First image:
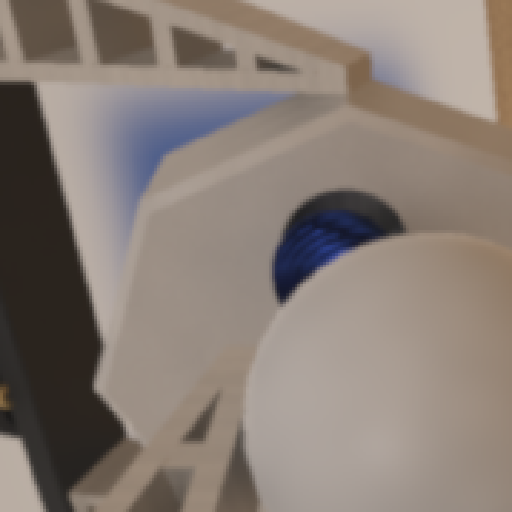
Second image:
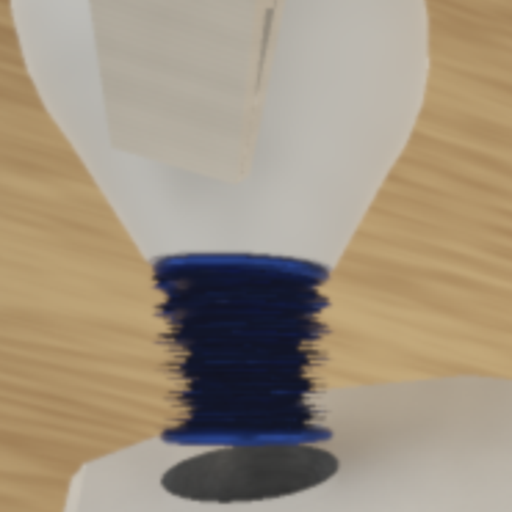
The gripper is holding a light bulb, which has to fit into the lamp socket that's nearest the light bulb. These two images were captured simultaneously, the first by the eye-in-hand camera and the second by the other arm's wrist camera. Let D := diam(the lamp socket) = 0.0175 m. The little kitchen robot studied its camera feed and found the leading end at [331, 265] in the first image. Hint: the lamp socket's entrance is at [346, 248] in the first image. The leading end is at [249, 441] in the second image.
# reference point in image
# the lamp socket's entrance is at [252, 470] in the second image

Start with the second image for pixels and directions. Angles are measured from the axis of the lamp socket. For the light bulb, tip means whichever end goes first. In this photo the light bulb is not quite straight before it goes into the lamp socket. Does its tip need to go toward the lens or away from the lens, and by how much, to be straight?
Away from the lens, 15°
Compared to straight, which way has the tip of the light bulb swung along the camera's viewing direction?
Toward the camera
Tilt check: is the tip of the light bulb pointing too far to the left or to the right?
left
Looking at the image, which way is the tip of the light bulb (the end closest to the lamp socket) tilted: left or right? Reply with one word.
left
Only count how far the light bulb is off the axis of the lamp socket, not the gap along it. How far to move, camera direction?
2.1 mm away from the camera.
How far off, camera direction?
2.1 mm too close to the camera.
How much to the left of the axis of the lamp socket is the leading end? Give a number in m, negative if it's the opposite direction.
0.0000
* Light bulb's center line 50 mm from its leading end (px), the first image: [480, 481]
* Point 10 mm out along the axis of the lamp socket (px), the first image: [346, 279]
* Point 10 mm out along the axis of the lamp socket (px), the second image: [240, 375]
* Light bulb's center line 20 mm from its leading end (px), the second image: [242, 234]
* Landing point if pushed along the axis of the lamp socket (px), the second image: [253, 477]
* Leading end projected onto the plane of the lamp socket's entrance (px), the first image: [331, 253]
